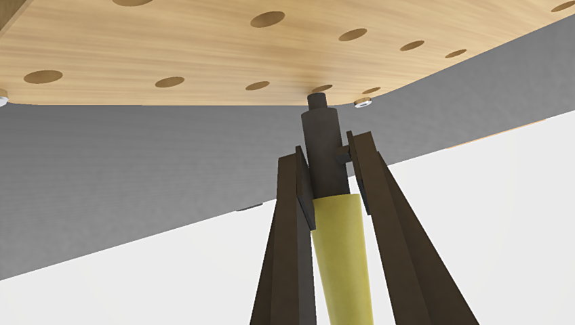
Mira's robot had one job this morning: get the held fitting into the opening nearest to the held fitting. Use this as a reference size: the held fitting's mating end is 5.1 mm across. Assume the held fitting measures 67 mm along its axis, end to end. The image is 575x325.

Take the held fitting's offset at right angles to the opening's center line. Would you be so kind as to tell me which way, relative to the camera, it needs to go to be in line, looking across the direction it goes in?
Toward the camera
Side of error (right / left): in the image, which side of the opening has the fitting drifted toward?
Left
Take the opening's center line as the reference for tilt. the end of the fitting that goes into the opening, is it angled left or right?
right
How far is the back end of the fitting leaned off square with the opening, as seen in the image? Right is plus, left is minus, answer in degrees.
-6°
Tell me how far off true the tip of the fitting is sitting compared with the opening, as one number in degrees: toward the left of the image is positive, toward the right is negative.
-6°
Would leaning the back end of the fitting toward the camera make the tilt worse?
Yes
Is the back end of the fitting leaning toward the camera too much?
Yes
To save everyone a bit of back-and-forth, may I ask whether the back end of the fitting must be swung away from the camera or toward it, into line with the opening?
Away
